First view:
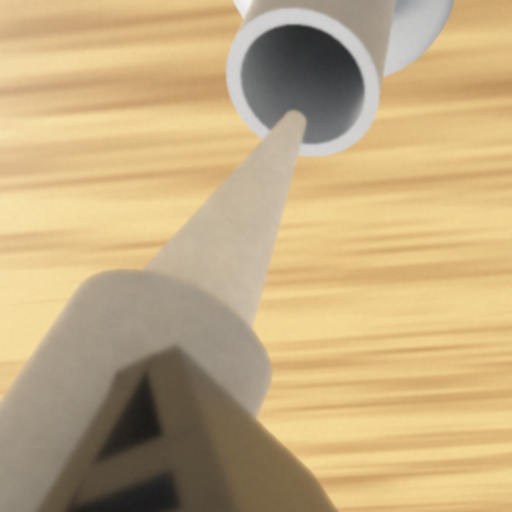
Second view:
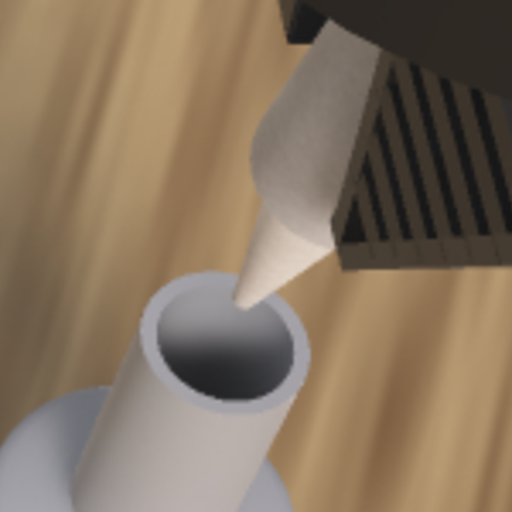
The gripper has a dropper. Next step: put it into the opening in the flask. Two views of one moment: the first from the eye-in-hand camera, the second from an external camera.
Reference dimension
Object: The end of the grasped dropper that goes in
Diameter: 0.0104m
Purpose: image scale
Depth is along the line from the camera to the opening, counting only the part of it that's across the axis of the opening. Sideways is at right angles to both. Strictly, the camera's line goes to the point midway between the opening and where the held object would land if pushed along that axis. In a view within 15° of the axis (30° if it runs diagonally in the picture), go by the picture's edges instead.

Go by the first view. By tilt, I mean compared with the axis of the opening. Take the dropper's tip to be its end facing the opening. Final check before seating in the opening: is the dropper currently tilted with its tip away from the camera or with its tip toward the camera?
It is tilted with its tip 8° toward the camera.

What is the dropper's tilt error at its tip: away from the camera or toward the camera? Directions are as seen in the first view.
The tip is off by 8° toward the camera.

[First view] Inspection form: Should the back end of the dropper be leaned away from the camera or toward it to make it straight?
The back end should be leaned 8° toward the camera.

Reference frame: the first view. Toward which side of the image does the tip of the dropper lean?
Right

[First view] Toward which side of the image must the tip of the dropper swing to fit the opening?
Left

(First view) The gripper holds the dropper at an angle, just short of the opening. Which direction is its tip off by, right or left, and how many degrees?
Right, 7 degrees
